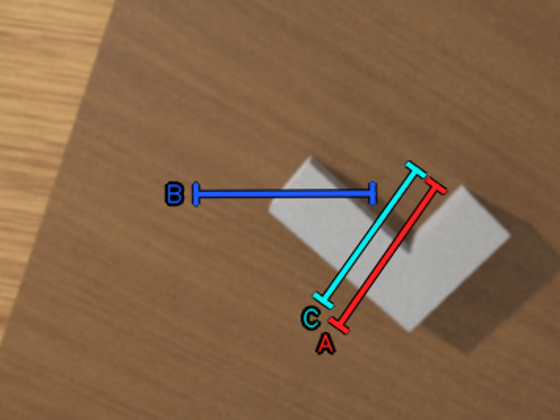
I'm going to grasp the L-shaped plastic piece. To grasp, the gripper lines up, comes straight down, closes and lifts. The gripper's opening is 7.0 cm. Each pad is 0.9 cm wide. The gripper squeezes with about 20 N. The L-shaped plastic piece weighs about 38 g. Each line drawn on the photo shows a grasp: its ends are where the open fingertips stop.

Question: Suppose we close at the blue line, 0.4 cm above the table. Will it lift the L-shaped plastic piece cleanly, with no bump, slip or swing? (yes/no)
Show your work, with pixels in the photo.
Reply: Open fingertips: [195, 194] and [372, 193]
Way in: clear.
The fingers overlap it by 1.3 cm from their tips.
They only catch its edge, so the first finger pushes it aside.
Answer: no
